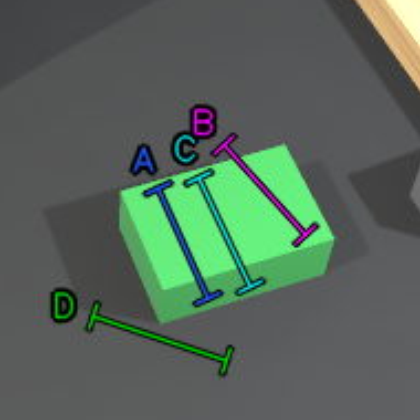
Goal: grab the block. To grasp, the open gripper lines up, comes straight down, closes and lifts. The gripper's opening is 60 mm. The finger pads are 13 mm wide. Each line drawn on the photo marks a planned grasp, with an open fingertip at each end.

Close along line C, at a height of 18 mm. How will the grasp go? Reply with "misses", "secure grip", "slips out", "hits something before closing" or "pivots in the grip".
secure grip
